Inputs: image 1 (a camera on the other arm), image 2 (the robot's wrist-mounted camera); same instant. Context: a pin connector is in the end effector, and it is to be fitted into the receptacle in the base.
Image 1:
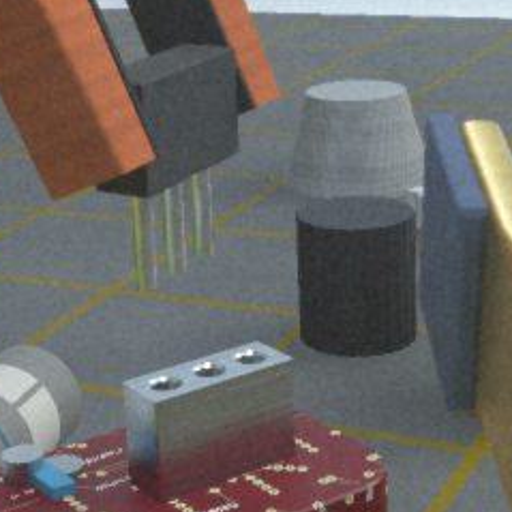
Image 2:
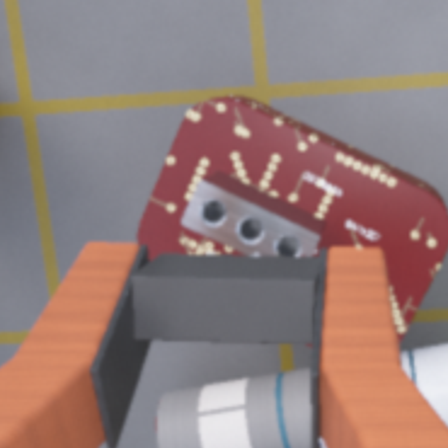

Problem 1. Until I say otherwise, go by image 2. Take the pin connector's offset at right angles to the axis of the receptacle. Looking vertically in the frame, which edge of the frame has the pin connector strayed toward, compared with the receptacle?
The bottom edge

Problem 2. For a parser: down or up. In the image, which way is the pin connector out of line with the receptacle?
down

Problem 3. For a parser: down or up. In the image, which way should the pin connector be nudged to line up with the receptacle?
up

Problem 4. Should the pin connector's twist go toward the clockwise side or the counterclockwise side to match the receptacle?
clockwise

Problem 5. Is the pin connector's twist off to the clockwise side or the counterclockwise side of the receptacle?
counterclockwise

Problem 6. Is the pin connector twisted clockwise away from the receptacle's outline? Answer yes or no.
No

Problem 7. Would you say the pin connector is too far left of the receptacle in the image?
No

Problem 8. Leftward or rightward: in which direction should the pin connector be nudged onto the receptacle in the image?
Leftward

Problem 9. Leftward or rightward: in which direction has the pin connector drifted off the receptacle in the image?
Rightward
